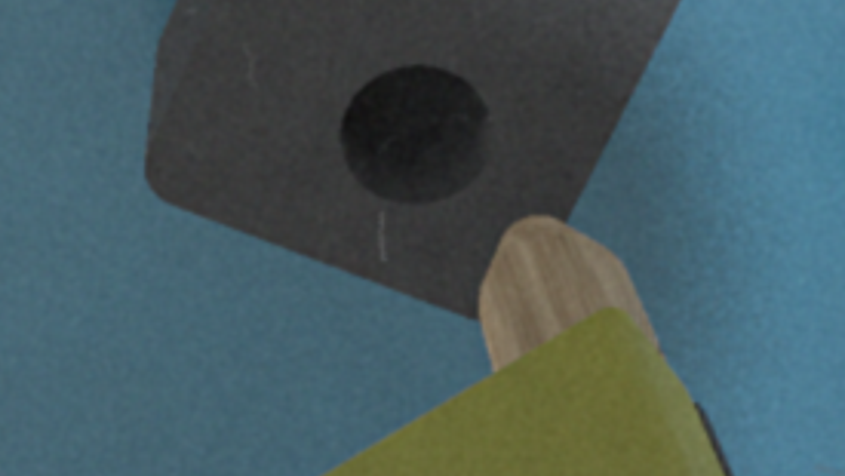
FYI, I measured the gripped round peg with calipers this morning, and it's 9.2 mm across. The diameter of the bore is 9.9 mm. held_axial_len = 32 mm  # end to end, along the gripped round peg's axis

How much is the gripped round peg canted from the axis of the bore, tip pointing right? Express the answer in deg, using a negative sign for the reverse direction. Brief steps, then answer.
Tip at [537, 249]
10 mm back along its center line: [573, 352]
If it were straight, that would be at [573, 352]
The difference has a component of 0.0 px left
At about 17.72 px/mm, that's 0.0 / 17.72 = 0.0 mm
Its back end leans asin(0.0 / 10) = 0° that way
So: 0
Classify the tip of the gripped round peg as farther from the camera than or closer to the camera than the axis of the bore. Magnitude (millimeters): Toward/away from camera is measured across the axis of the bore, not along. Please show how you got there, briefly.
Tip at [537, 249], bore at [416, 135]
Gap along the axis ≈ 3.5 mm
Pushed straight in, it lands at [526, 218]
Its miss has a component of 108.7 px farther from the camera
Scale that way ≈ 13.94 px/mm
Offset = 108.7 / 13.94 = 7.8 mm
So: farther, 7.8 mm
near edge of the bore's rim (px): [395, 68]
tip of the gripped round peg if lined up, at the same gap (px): [423, 164]
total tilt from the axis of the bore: 0 degrees
